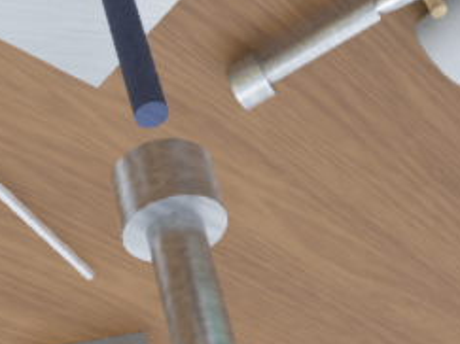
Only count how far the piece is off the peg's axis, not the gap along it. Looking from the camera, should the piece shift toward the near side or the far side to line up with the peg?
Far side

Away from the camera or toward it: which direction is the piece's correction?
Away from the camera.

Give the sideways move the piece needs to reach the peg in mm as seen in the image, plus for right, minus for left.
+1 mm

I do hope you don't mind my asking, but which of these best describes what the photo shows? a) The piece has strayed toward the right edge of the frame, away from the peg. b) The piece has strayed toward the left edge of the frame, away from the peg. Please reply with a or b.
b

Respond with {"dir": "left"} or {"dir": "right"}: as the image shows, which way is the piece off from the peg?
{"dir": "left"}
